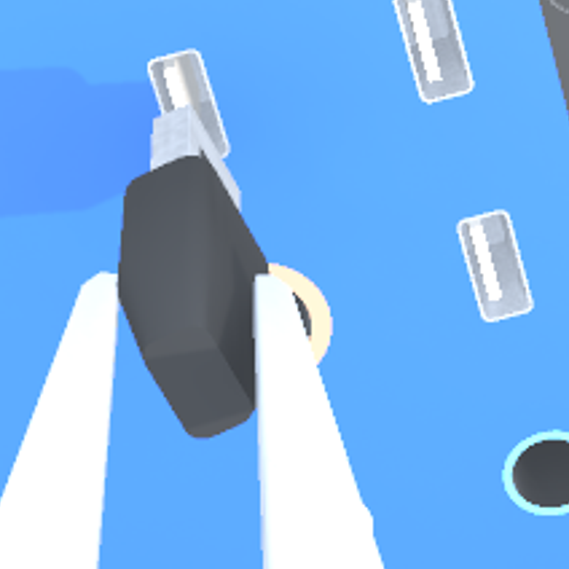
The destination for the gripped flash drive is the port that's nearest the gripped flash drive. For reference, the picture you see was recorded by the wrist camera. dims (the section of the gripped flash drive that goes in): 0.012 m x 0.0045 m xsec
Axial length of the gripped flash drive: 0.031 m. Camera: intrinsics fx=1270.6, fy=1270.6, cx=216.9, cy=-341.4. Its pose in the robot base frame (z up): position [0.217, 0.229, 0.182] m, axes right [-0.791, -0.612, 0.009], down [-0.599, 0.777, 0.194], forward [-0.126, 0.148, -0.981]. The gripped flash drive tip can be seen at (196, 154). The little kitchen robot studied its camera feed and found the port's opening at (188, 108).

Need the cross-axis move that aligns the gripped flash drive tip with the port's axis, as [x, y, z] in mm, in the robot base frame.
[2.4, -1.7, 0.0]

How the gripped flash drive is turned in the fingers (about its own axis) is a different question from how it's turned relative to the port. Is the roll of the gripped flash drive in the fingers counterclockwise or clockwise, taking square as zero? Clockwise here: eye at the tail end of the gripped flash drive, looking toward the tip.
Counterclockwise

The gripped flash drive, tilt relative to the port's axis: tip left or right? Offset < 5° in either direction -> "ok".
ok

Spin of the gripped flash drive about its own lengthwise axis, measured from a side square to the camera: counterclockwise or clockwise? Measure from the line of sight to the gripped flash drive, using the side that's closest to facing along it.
Counterclockwise

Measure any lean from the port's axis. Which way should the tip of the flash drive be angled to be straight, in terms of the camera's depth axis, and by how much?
Away from the camera, 2°

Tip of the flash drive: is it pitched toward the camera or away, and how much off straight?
Toward, 2°

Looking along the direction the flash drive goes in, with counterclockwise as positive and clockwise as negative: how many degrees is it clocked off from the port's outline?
11°

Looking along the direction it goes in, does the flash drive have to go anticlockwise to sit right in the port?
No

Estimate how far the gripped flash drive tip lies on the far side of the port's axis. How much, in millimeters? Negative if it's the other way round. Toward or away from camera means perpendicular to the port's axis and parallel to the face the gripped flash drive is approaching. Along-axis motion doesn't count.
2.8

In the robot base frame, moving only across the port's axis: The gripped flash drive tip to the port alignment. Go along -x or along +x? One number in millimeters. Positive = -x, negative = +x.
-2.4

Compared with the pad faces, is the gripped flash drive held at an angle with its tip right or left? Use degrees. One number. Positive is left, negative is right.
1

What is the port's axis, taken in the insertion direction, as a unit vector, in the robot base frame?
[0.00, 0.00, -1.00]

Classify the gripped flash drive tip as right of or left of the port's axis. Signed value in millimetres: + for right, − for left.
0.9

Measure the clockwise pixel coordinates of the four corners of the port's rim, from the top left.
(149, 63), (195, 50), (228, 153), (182, 165)

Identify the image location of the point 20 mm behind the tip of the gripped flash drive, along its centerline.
(197, 286)

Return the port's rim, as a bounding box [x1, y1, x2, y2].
[149, 50, 228, 165]

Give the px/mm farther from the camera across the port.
8.3

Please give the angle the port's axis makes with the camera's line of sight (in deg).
31

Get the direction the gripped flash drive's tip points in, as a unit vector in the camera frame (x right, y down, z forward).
[-0.02, -0.22, 0.97]

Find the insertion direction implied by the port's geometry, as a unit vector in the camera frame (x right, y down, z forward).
[-0.01, -0.19, 0.98]

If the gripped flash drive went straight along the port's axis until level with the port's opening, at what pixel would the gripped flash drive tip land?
(196, 131)

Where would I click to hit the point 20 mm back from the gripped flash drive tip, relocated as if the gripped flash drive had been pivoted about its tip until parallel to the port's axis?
(195, 281)
